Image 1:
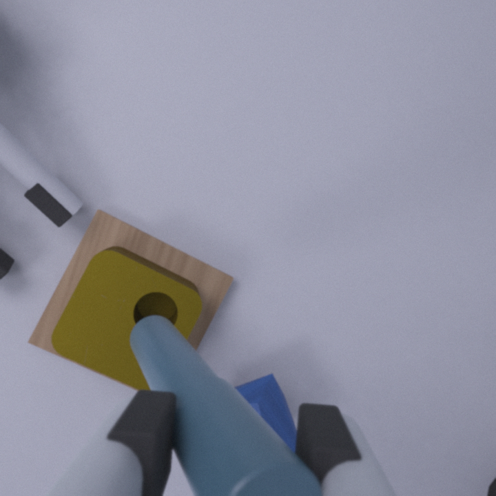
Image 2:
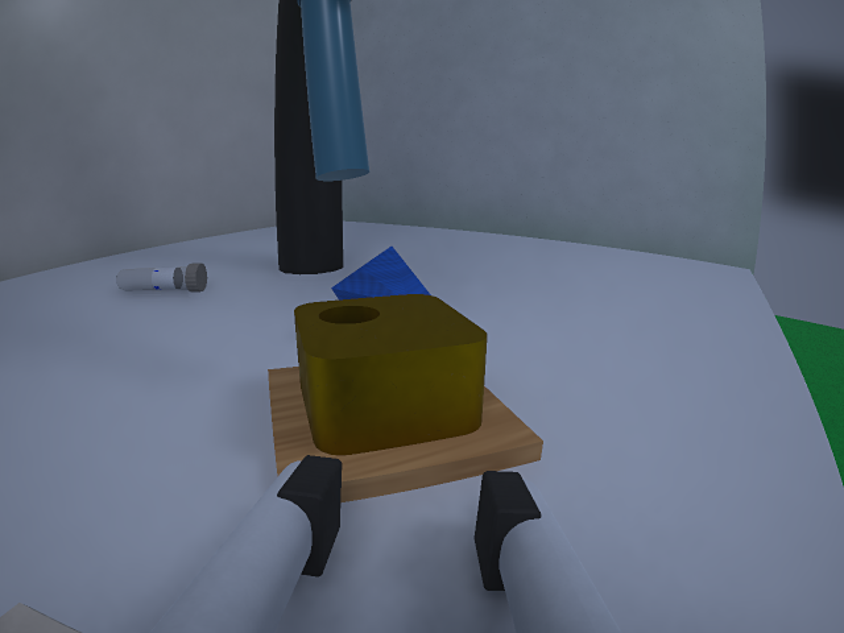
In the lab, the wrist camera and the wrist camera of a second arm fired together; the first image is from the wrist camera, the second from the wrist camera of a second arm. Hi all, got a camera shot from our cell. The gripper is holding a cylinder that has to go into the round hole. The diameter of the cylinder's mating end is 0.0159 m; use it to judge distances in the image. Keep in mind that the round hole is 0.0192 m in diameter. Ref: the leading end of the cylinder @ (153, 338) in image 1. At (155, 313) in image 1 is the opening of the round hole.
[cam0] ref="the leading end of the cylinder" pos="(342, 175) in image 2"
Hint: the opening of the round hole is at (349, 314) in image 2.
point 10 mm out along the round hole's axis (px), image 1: (154, 318)
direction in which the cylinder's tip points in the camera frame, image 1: [-0.37, -0.10, 0.92]
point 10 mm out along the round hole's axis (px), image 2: (348, 282)
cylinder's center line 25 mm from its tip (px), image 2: (334, 96)
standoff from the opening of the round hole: 43 mm
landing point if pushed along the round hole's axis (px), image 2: (346, 314)
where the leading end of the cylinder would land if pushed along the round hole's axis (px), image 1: (157, 312)
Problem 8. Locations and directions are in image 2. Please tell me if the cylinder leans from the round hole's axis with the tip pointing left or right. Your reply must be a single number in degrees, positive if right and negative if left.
+6
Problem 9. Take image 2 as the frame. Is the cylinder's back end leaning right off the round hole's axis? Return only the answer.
no
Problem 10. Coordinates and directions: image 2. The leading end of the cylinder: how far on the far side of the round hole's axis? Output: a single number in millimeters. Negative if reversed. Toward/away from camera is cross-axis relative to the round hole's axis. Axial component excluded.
0
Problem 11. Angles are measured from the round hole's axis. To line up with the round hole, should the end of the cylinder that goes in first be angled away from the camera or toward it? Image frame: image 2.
away
